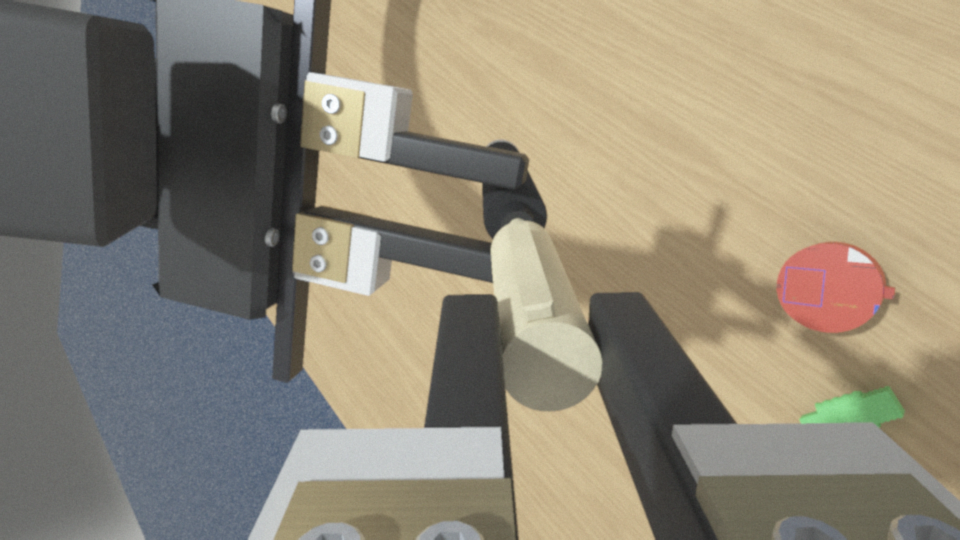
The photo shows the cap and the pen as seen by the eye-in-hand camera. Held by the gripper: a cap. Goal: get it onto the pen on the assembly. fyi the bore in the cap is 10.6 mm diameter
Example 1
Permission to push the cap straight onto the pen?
Yes. It's lined up and straight, so slide it straight on.
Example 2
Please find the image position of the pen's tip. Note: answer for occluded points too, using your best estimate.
(519, 234)
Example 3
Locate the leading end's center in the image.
(522, 250)
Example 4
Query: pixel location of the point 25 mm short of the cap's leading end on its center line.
(532, 292)
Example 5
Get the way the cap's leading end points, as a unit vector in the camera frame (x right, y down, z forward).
[-0.01, -0.35, 0.94]
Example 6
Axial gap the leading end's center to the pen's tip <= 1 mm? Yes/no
No
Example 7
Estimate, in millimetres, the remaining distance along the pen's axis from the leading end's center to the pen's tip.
11.9 mm
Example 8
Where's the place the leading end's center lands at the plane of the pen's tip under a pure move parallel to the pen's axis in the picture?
(518, 235)
